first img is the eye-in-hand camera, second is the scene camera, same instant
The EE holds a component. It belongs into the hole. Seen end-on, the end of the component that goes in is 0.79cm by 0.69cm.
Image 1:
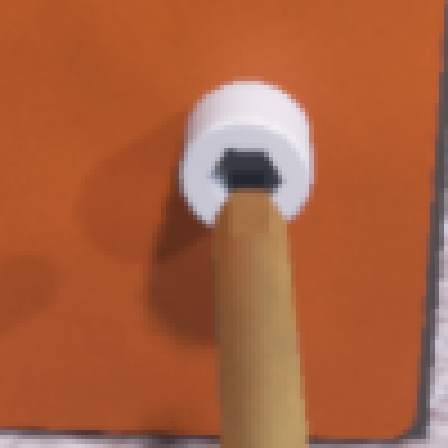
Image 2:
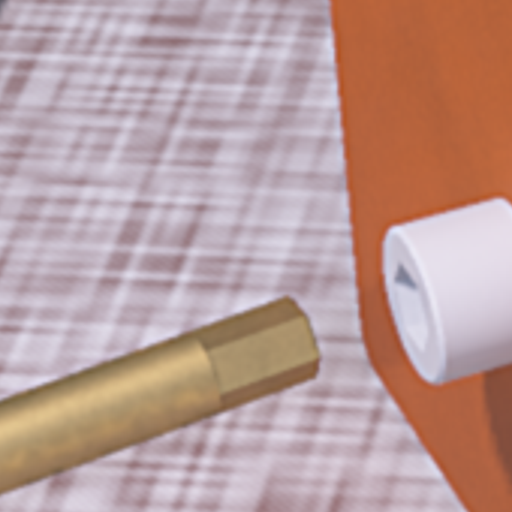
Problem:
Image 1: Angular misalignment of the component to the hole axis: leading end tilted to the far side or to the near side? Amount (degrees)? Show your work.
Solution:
Leading end at (248, 216)
30 mm back along its center line: (259, 376)
If it were straight, that would be at (241, 361)
The difference has a component of 13.8 px to the far side
At about 8.97 px/mm, that's 13.8 / 8.97 = 1.5 mm
Its tail end leans asin(1.5 / 30) = 3° that way, so its leading end points to the near side
So: Near side, 3°
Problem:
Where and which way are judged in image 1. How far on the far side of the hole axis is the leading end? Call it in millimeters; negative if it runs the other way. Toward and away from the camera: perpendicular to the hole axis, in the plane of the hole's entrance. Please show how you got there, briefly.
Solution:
Image 1: leading end at (248, 216), hole at (245, 179)
Image 2: leading end at (306, 335), hole at (411, 306)
Let g be the gap along the axis, d the offset away from image 1's camera, and s the offset to the right in image 1
s ≈ 0.6 mm
In image 1 it looks 4.0 mm out along the axis: 0.44 g + 0.9 d = 4.0
In image 2 it looks 9.7 mm out along the axis: 0.97 g + 0.16 d - 0.2 s = 9.7
Solving: g = 10.2 mm, d = -0.5 mm
So: -0.5
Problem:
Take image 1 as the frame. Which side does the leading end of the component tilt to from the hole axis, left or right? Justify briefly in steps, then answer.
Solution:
Leading end at (248, 216)
30 mm back along its center line: (259, 376)
If it were straight, that would be at (241, 361)
The difference has a component of 18.1 px right
At about 10.58 px/mm, that's 18.1 / 10.58 = 1.7 mm
Its tail end leans asin(1.7 / 30) = 3° that way, so its leading end points left
So: Left
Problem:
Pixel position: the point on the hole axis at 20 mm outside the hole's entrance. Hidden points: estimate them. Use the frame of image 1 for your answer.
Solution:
(240, 264)
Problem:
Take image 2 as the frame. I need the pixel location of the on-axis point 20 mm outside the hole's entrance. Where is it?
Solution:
(201, 366)
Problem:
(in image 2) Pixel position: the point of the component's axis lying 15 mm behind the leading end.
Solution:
(150, 392)
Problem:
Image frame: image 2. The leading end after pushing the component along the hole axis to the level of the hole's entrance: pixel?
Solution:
(413, 305)
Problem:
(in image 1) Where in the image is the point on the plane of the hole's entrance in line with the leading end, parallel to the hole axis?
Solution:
(250, 175)
